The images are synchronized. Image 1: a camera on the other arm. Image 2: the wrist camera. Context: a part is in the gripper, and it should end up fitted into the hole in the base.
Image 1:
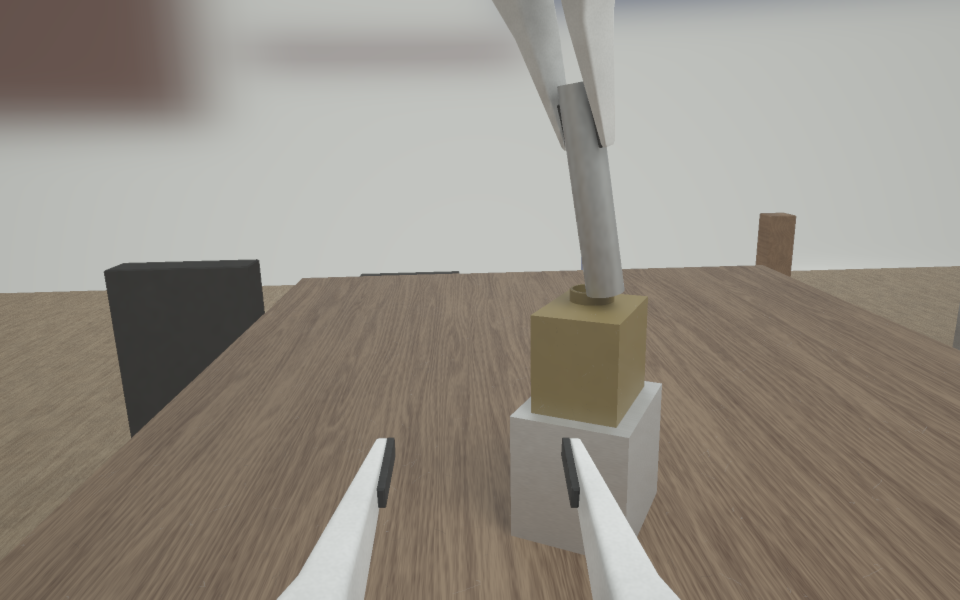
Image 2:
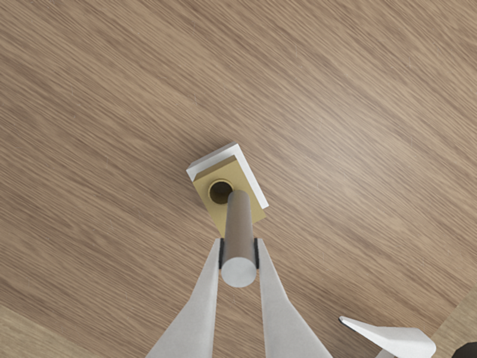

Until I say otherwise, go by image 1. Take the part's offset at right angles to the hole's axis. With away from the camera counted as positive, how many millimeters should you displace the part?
13.4 mm
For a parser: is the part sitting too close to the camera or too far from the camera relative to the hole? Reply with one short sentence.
It is too close to the camera.
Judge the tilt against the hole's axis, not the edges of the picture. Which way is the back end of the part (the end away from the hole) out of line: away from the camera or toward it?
Toward it
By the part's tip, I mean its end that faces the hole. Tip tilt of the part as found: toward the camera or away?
As found, the tip is tilted 4° away from the camera.
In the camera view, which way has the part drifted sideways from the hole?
To the right
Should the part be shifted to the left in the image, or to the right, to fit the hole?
It should be shifted to the left.
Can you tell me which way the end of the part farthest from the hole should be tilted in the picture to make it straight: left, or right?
Right
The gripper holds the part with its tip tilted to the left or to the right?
The tip is tilted to the right.
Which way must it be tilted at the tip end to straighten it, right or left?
left
